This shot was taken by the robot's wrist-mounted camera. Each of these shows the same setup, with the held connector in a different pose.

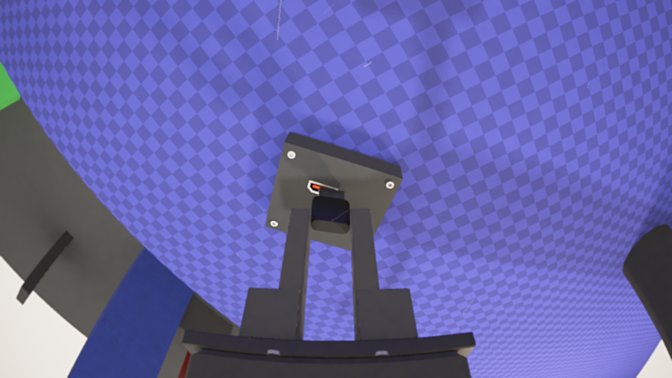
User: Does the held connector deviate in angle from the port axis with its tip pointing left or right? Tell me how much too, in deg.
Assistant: 5° left
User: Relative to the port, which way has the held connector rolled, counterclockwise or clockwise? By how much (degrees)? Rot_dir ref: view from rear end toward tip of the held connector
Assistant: 6° counterclockwise
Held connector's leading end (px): (331, 192)

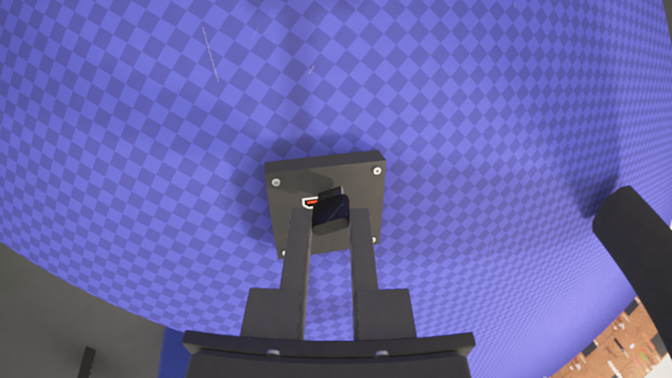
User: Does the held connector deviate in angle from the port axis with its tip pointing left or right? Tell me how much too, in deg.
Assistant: 13° right
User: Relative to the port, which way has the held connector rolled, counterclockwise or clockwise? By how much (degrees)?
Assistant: 23° counterclockwise
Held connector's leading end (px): (331, 192)

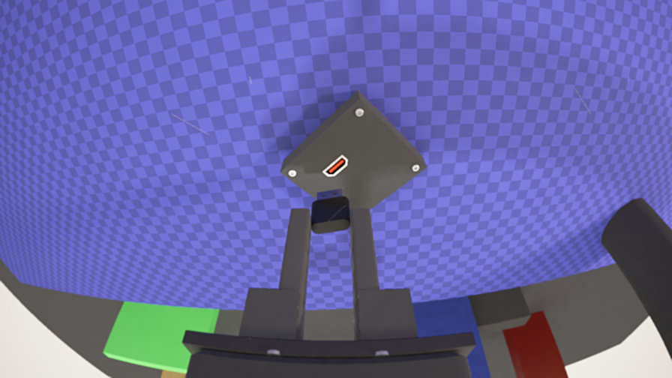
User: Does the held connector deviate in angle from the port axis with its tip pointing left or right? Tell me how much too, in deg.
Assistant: 1° left
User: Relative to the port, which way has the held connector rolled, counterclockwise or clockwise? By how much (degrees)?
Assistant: 34° clockwise
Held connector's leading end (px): (330, 193)

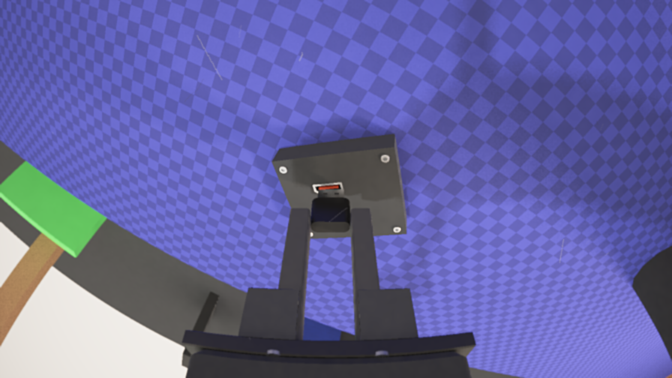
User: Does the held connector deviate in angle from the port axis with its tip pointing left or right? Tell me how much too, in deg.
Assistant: 9° left
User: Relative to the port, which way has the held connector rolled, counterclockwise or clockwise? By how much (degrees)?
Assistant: 14° clockwise
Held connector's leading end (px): (331, 192)

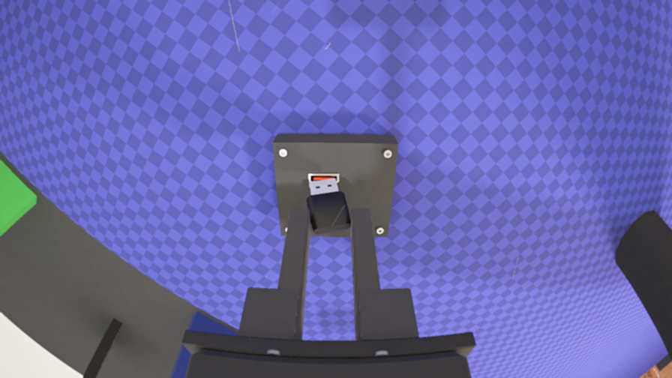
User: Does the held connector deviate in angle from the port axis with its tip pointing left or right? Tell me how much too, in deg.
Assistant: 14° left
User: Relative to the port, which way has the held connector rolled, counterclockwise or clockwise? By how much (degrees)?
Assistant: 1° counterclockwise
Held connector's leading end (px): (322, 182)

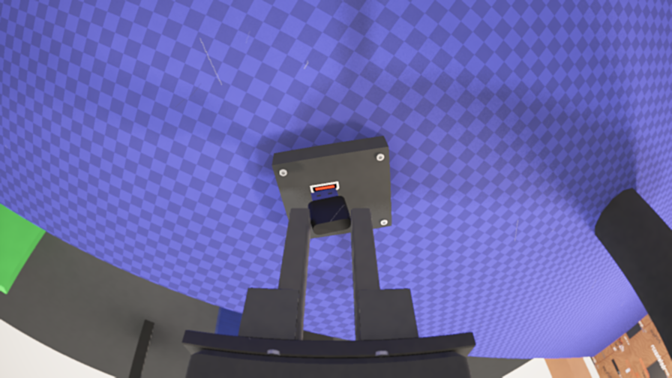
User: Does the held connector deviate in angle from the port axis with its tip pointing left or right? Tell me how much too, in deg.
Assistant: 5° left
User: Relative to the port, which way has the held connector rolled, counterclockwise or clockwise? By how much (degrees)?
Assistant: 1° clockwise
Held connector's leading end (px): (323, 193)

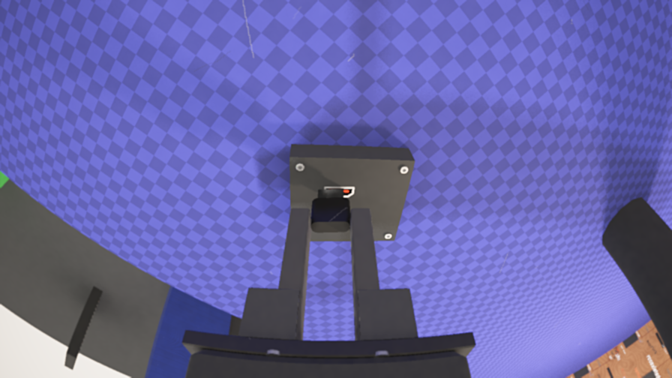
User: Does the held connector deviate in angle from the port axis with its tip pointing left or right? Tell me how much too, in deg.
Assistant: 4° right
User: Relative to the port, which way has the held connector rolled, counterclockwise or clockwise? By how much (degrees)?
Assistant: 6° counterclockwise
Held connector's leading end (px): (331, 192)

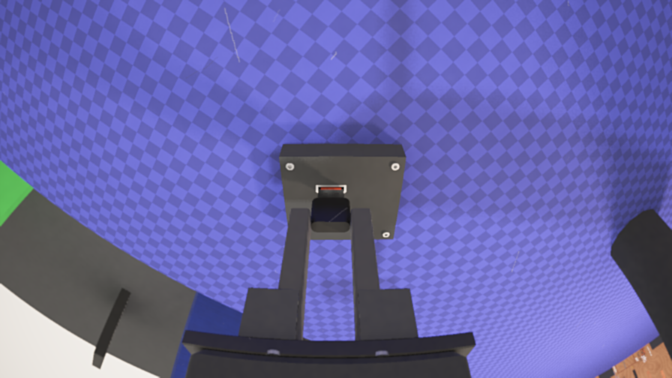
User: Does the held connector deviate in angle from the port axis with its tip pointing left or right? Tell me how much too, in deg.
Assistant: 0°
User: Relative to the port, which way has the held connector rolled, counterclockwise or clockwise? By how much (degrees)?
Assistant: 0°
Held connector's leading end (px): (331, 192)
